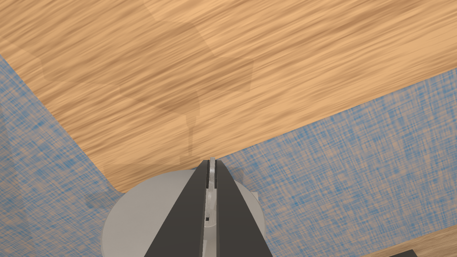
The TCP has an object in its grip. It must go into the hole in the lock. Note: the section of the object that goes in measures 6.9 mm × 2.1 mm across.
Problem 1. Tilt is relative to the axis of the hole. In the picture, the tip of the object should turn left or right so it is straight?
right

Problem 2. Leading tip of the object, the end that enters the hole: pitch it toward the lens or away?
Toward the lens
